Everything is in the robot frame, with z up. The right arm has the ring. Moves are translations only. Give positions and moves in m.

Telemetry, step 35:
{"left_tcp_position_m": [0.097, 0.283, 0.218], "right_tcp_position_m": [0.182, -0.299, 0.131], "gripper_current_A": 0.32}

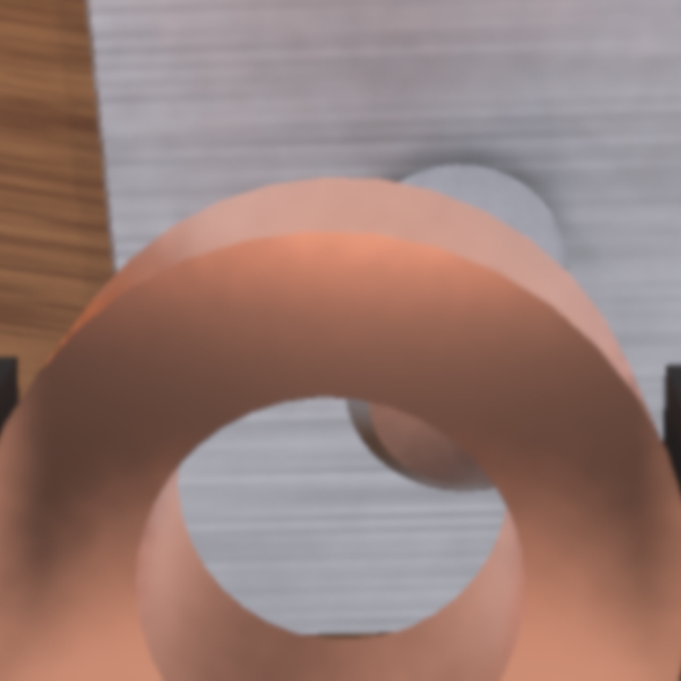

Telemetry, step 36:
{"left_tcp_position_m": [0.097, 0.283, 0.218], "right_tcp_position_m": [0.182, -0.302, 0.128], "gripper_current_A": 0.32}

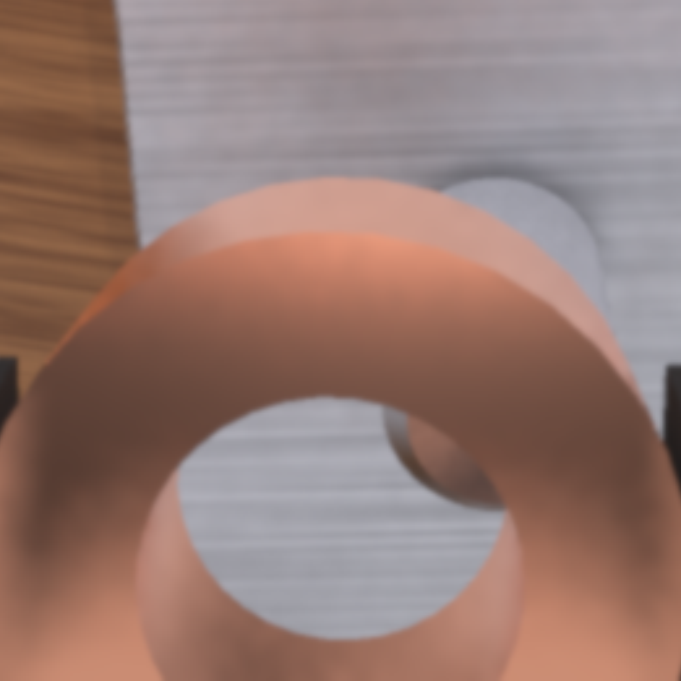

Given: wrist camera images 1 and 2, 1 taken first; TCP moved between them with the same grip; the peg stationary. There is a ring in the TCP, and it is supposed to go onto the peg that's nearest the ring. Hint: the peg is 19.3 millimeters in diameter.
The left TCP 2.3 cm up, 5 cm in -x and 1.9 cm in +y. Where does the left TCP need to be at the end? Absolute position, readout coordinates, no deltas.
[0.047, 0.302, 0.241]
